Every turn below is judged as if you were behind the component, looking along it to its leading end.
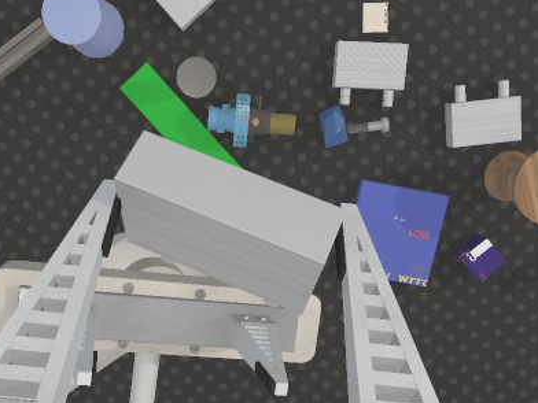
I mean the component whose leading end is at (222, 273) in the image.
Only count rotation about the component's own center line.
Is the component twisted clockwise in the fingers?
Yes
